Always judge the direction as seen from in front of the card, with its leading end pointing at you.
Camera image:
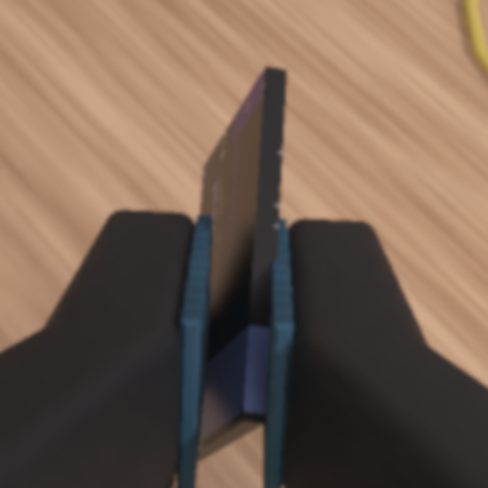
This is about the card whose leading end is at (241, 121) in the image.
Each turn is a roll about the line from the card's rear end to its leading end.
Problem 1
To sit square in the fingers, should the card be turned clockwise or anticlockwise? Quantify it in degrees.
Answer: 14 degrees clockwise
